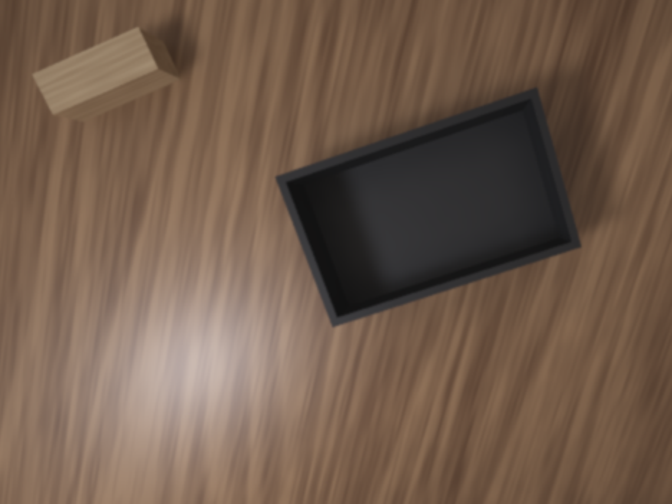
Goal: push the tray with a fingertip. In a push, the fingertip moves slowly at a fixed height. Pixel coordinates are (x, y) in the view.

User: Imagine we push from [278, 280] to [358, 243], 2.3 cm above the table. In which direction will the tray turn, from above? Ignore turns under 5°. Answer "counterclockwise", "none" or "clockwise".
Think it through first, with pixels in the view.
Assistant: In the view, it goes mostly right.
The center of mass is at [432, 211].
The push's line passes through the center of mass.
Pushing right, through the center of mass, slides it with almost no turn.
Answer: none
